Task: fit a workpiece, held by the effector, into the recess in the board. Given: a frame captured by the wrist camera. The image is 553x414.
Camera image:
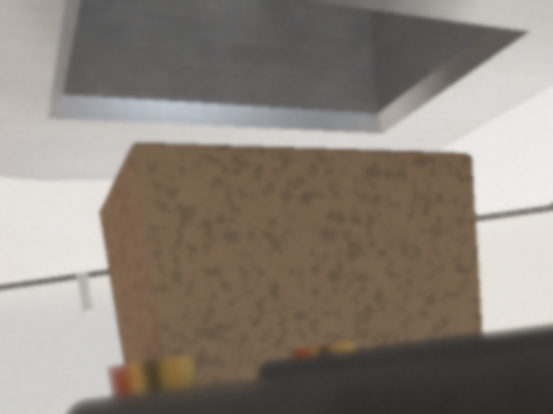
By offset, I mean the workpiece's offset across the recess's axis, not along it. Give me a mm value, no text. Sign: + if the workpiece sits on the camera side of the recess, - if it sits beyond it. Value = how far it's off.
-6.0

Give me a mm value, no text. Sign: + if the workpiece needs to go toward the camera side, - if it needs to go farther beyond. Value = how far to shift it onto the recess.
6.0

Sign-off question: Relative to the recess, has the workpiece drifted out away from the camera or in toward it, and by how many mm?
Out away from the camera, 6.0 mm

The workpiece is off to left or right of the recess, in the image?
Left
